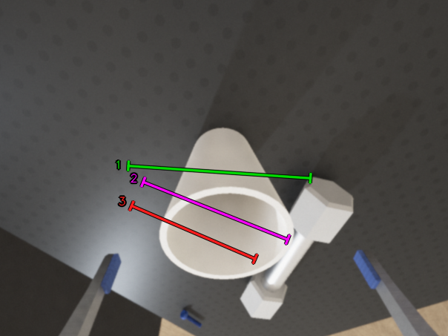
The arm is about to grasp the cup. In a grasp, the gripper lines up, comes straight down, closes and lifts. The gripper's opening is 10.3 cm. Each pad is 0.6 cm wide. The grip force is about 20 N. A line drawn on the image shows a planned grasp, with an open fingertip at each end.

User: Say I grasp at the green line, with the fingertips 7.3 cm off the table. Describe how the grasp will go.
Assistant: It slips out as the fingers close.
